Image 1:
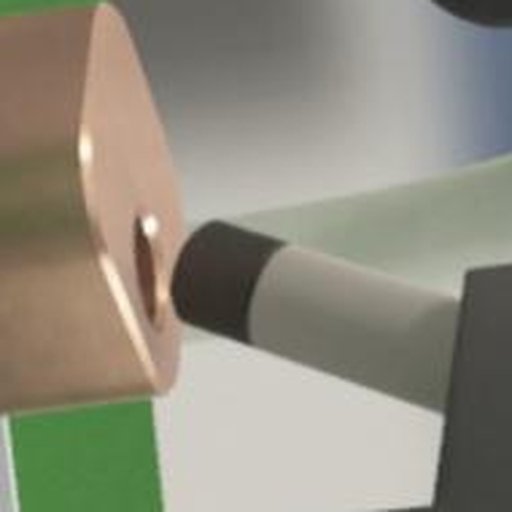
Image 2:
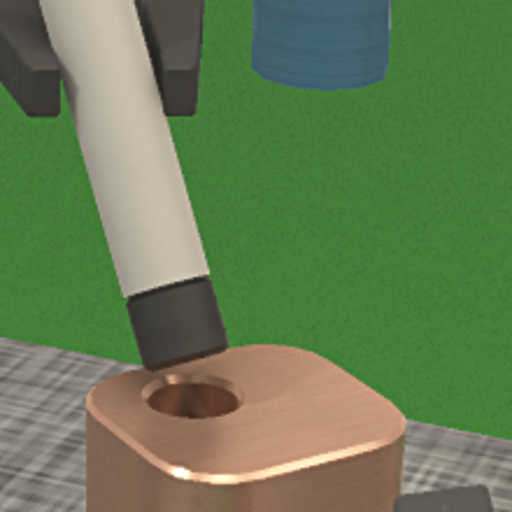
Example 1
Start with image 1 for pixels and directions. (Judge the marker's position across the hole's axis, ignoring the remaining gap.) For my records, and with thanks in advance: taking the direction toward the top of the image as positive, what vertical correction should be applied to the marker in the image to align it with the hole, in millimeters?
+1.0 mm

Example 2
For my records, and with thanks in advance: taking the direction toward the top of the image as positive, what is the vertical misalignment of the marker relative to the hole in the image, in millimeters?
-1.0 mm

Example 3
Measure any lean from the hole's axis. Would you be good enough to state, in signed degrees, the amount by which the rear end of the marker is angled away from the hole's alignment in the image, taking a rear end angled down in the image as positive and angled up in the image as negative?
+23°

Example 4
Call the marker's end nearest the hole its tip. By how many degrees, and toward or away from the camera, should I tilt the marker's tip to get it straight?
20 degrees, toward the camera.

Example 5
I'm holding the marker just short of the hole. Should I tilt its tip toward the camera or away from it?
Toward the camera.
